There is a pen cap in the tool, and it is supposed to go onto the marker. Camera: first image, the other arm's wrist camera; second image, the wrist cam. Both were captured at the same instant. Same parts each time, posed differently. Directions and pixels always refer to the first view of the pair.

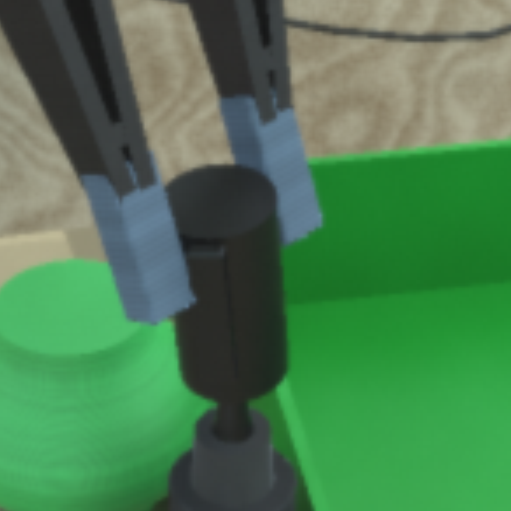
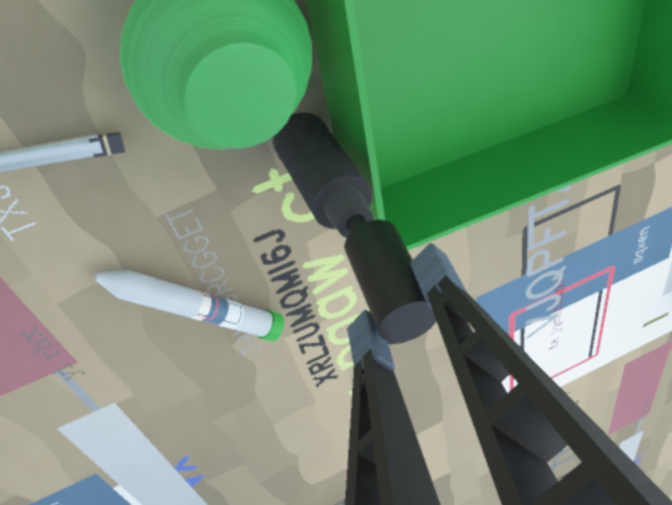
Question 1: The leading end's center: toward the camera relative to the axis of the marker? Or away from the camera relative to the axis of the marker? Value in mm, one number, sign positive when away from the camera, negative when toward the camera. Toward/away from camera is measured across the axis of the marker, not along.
2
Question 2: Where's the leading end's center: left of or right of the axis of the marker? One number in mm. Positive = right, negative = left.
0
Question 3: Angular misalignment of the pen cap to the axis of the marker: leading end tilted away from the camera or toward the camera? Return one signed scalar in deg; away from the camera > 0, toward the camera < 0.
5
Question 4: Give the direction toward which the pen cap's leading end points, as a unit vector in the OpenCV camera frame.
[0.12, 0.72, 0.68]

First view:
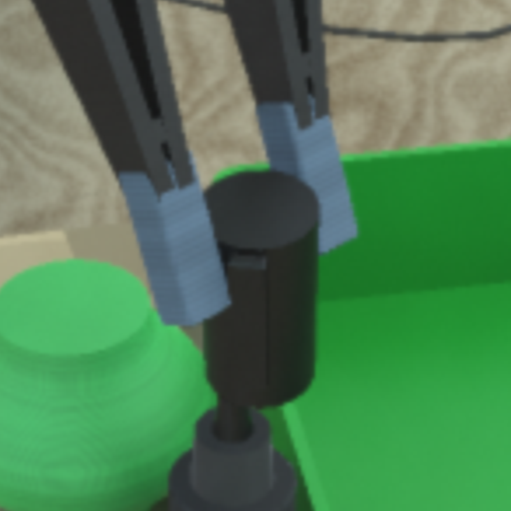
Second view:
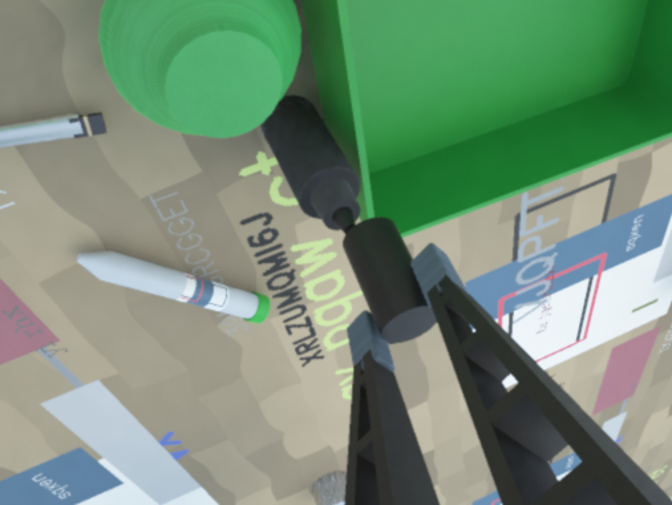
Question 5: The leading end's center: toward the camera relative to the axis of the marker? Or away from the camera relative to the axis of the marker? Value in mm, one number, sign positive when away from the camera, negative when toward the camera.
1
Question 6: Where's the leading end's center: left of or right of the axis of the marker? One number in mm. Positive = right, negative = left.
4
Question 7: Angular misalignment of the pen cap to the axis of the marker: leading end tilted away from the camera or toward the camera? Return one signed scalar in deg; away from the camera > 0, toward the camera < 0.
7
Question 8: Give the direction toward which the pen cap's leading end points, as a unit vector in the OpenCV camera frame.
[0.06, 0.70, 0.72]

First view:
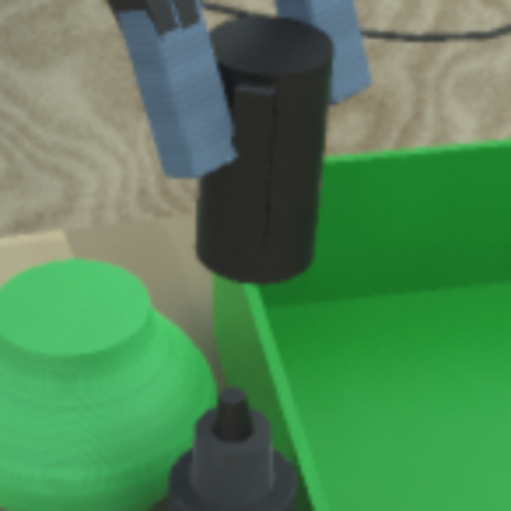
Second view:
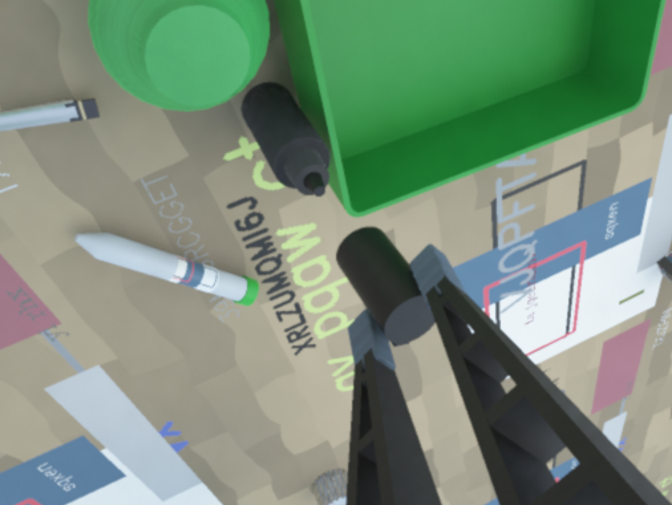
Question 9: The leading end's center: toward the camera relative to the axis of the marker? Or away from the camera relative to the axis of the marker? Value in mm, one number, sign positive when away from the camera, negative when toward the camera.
-3
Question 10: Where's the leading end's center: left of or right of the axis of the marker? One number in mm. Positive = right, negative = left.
3
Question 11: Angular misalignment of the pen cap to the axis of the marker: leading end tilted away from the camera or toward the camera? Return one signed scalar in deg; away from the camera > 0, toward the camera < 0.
-1
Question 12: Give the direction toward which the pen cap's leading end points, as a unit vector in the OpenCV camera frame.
[-0.01, 0.79, 0.61]
